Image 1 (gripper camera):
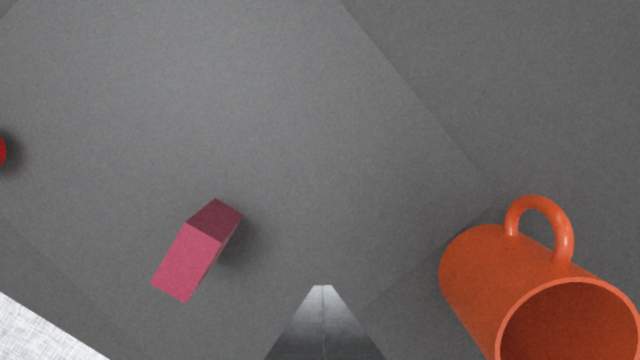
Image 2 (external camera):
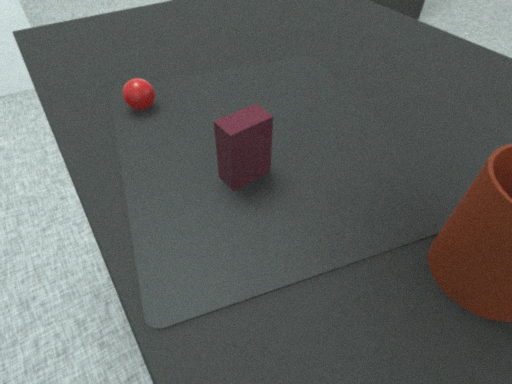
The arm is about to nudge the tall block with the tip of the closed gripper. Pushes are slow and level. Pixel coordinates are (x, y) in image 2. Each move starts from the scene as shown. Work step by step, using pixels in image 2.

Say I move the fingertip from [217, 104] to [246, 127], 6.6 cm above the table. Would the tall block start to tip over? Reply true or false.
Center of mass: [244, 148]
The push is 6.6 cm up, and the edge of the base is 1.4 cm past the center of mass.
Tipping takes table friction over about 0.2, and most tables have more.
Answer: true

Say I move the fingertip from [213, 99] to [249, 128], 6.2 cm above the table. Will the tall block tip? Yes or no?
Center of mass: [244, 148]
The push is 6.2 cm up, and the edge of the base is 1.4 cm past the center of mass.
Tipping takes table friction over about 0.2, and most tables have more.
Answer: Yes
